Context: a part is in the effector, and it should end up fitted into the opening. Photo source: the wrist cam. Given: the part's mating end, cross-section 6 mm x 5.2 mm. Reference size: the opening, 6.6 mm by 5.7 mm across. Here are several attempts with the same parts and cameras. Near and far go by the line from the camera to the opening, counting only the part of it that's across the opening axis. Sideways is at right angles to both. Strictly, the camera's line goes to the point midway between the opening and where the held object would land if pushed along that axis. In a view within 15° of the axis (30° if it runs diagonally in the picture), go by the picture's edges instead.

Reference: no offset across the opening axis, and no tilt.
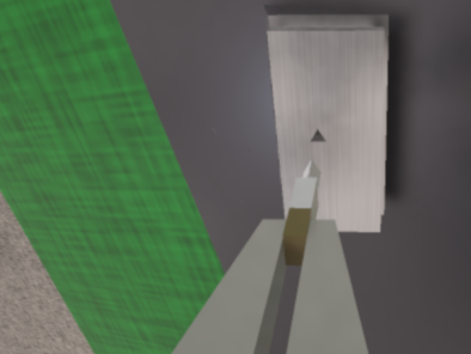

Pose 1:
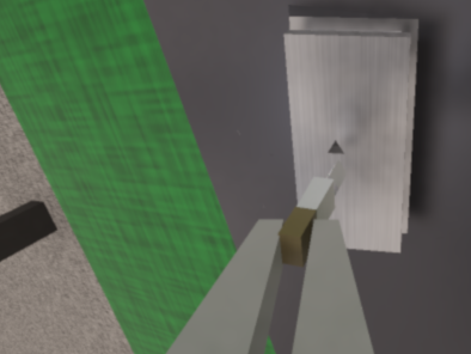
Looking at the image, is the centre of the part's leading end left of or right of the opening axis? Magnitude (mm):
3.3 mm right
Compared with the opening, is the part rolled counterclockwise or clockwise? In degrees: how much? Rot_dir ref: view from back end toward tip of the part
0°

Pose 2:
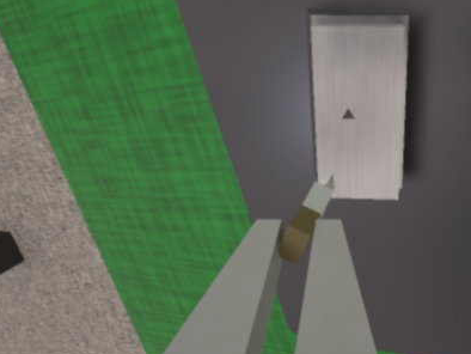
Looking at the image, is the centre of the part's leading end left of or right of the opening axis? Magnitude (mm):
1.7 mm left
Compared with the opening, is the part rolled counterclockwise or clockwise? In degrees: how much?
23° clockwise

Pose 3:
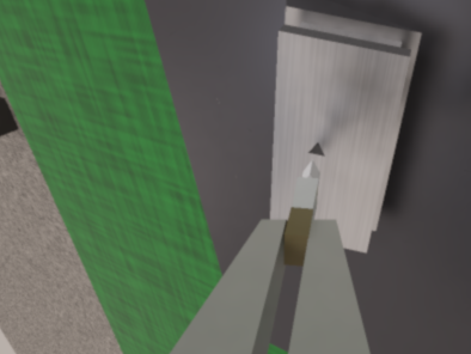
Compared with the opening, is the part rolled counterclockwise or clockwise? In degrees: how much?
3° counterclockwise

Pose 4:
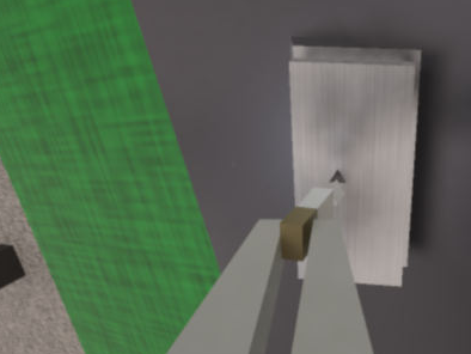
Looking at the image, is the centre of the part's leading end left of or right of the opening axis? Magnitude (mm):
0.7 mm right
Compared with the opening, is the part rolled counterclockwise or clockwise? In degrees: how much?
1° counterclockwise

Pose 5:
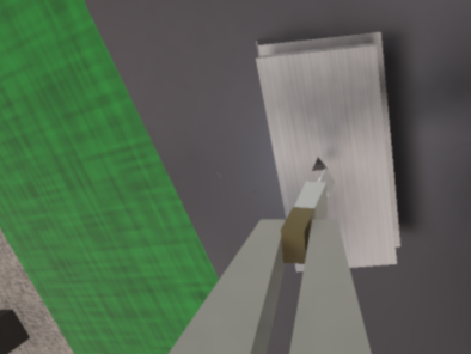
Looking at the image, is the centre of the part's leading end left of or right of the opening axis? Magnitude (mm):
3.3 mm right
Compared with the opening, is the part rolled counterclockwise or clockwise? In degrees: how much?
6° clockwise

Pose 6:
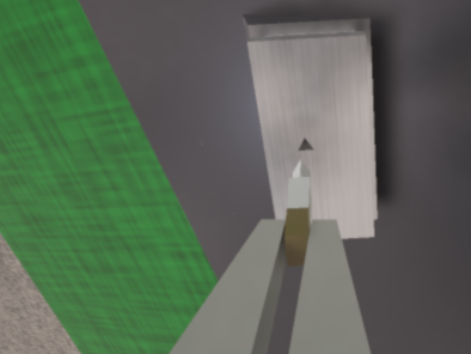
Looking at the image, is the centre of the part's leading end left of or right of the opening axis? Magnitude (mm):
0.3 mm left
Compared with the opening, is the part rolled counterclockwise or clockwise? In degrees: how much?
2° clockwise

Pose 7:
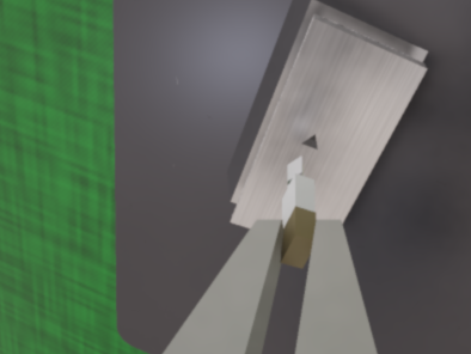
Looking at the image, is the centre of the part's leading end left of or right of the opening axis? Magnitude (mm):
4.0 mm left
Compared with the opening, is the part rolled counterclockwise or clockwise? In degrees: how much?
2° clockwise
